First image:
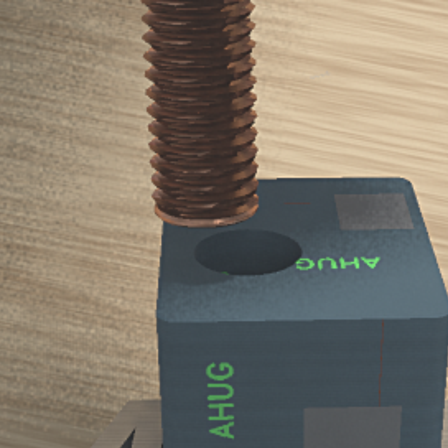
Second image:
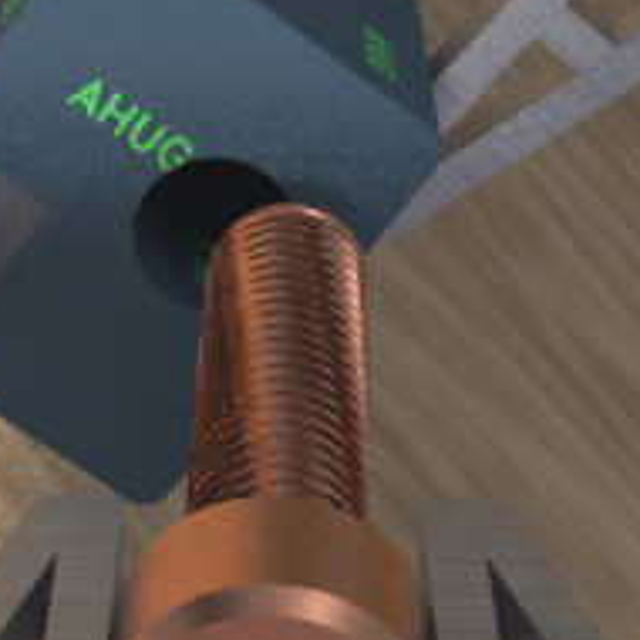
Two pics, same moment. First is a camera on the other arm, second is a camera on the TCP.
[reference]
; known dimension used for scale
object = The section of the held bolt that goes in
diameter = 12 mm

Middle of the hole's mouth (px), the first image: (247, 251)
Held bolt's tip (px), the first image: (206, 210)
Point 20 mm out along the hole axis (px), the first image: (245, 82)
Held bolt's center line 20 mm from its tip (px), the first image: (198, 28)
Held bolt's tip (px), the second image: (288, 273)
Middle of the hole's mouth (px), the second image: (215, 235)
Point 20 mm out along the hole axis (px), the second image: (211, 343)
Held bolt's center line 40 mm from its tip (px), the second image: (276, 557)
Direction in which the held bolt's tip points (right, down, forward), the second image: [0.01, -0.51, 0.86]
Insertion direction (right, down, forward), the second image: [-0.02, -0.46, 0.89]
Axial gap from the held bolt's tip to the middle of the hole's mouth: 6.4 mm
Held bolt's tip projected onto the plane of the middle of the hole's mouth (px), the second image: (287, 241)
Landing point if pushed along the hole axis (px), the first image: (207, 263)

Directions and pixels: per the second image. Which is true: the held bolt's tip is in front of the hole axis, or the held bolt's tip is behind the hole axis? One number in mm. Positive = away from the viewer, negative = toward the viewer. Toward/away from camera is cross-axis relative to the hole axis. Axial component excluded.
0.4

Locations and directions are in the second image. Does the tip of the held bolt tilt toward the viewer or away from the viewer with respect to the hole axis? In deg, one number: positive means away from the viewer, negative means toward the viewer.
-3

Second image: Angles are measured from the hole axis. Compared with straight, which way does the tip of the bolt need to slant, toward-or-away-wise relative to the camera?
Away from the camera

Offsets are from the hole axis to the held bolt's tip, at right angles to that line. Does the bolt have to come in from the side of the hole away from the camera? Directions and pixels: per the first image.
No

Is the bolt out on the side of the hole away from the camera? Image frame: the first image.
No
